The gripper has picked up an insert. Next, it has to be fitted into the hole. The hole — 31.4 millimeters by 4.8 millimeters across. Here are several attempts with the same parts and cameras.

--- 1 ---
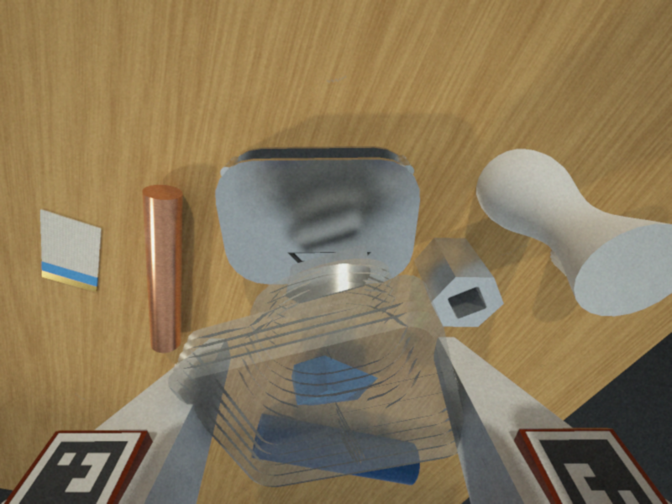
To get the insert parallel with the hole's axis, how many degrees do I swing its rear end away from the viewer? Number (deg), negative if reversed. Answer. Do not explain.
0

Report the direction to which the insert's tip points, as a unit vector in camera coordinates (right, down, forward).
[0.00, -0.51, 0.86]

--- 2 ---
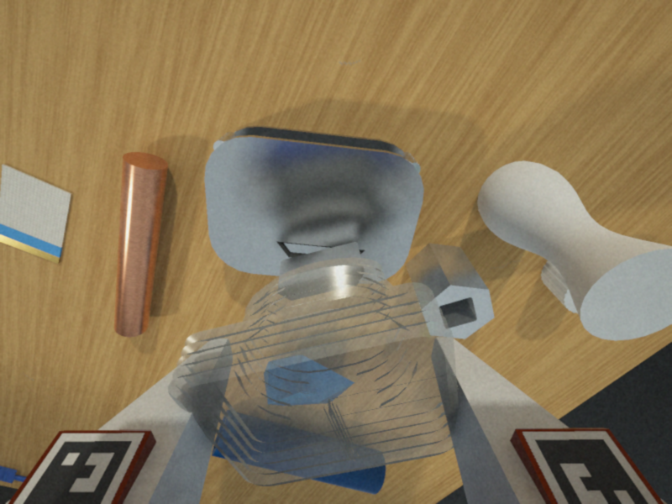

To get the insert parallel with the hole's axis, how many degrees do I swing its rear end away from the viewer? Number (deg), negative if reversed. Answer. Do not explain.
-2

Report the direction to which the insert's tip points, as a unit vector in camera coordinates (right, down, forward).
[-0.06, -0.55, 0.83]

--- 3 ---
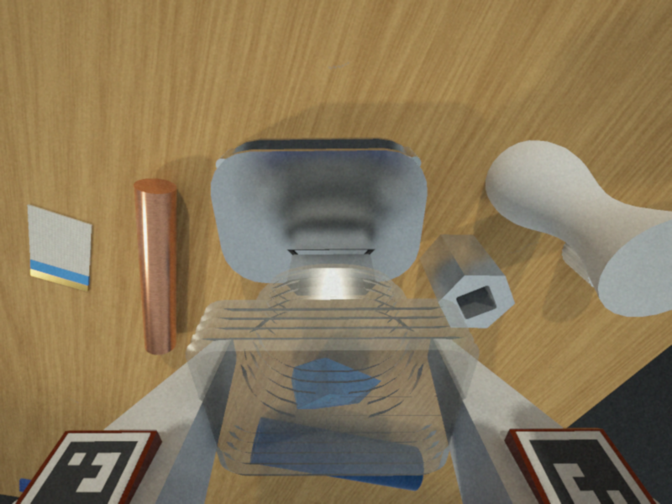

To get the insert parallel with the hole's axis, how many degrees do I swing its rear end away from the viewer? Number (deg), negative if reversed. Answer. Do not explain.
0

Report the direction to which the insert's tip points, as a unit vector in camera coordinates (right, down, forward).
[0.00, -0.51, 0.86]

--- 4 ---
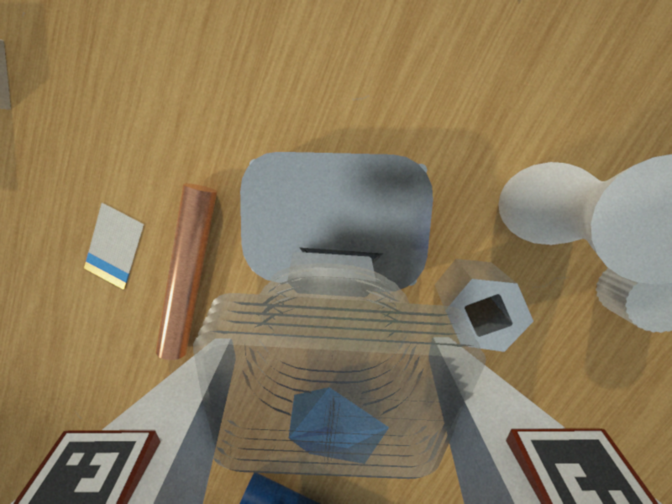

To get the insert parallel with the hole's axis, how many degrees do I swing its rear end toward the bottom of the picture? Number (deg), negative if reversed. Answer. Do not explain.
-19

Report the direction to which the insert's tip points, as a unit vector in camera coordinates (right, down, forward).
[0.00, -0.51, 0.86]

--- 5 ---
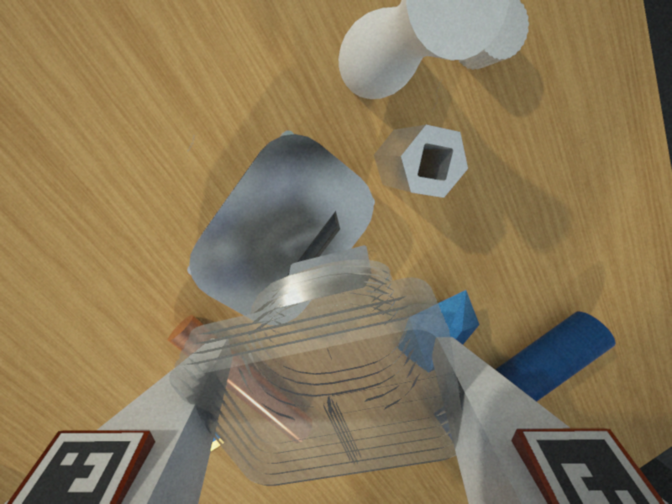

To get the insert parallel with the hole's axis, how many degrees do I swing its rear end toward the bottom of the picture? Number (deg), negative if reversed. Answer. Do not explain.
-14

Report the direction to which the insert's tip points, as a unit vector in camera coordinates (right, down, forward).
[0.00, -0.51, 0.86]

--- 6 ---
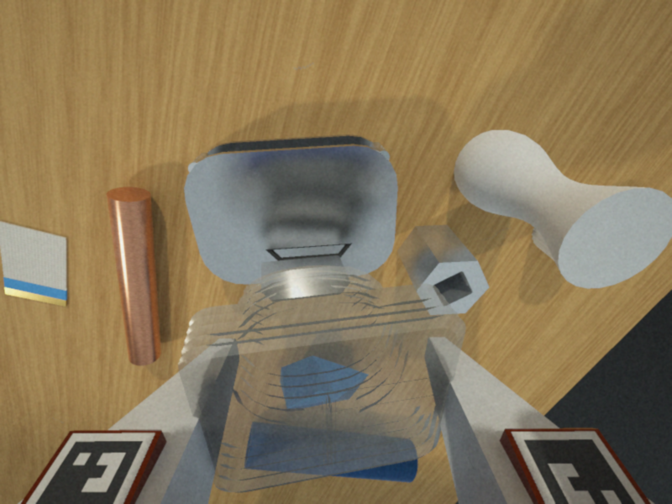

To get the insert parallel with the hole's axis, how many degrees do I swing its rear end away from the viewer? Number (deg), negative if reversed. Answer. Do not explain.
2

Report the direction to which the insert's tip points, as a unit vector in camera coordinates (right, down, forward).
[-0.17, -0.47, 0.86]

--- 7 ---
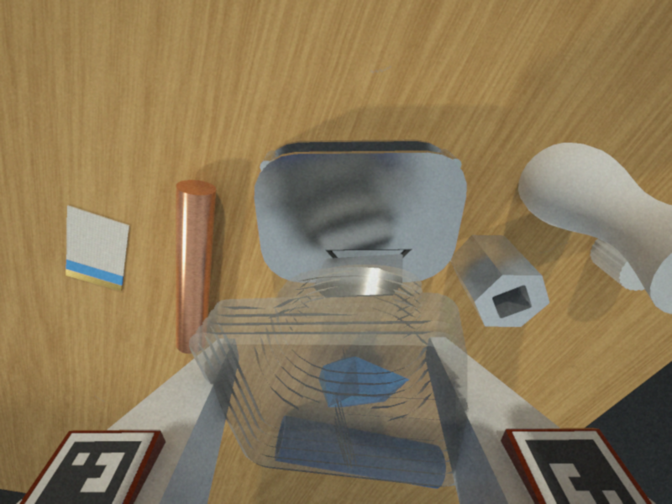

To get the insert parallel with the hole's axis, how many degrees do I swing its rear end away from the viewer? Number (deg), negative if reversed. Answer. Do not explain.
3

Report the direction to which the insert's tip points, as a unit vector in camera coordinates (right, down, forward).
[0.20, -0.49, 0.85]

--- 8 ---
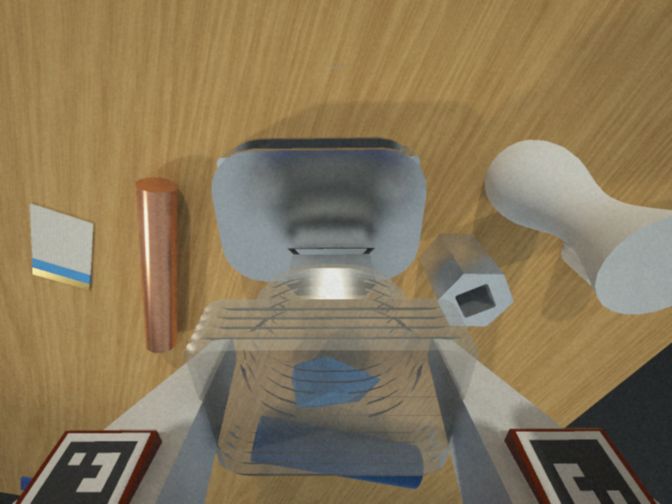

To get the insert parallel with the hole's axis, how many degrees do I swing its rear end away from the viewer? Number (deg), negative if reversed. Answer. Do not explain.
0

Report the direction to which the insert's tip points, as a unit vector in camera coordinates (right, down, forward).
[0.01, -0.51, 0.86]
